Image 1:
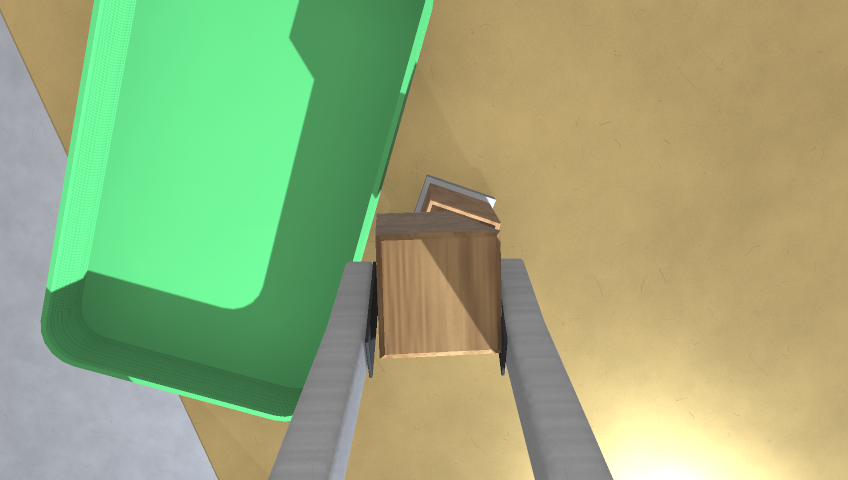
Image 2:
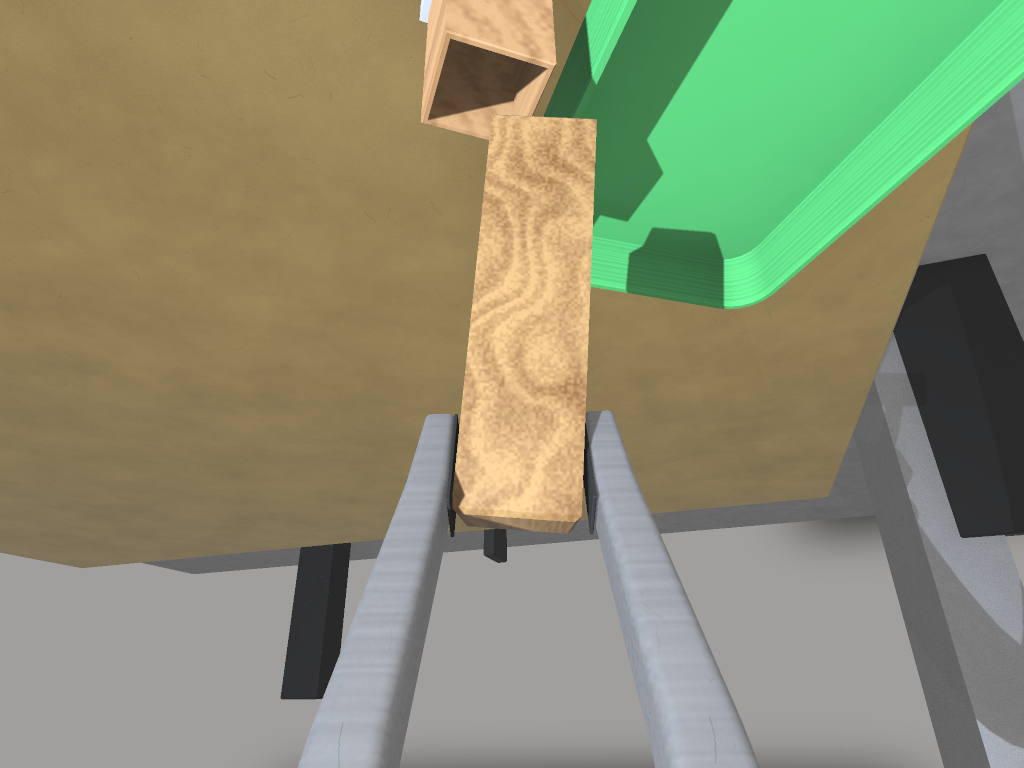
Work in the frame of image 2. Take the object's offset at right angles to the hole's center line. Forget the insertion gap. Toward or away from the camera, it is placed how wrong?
Too far away from the camera
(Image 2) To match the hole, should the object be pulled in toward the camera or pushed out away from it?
Pulled in
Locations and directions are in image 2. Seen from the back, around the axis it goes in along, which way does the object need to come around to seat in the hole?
Clockwise
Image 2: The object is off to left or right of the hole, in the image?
Right
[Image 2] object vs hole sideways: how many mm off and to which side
15.9 mm, right
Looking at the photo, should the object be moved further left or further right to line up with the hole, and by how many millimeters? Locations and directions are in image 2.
Further left, 15.9 mm
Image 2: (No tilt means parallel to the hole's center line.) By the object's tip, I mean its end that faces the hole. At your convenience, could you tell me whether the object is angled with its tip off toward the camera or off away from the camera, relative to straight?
Toward
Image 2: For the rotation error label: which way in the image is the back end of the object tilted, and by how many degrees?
Left, 5°
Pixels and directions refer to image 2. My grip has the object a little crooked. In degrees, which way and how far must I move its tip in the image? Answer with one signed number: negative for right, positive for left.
5°
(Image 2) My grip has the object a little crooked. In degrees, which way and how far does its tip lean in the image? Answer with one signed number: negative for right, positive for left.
-5°
